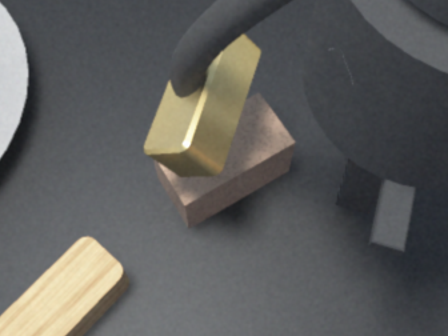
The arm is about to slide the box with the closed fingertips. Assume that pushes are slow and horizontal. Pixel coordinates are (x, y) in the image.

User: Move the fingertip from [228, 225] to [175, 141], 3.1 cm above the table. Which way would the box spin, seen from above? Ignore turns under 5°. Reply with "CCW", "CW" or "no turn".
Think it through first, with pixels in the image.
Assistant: In the image, it goes mostly up.
The center of mass is at [223, 161]. Projected to the push's height, it's at [223, 150].
The push's line passes left of the center of mass.
Pushing up, left of the center of mass, turns it clockwise.
Answer: CW
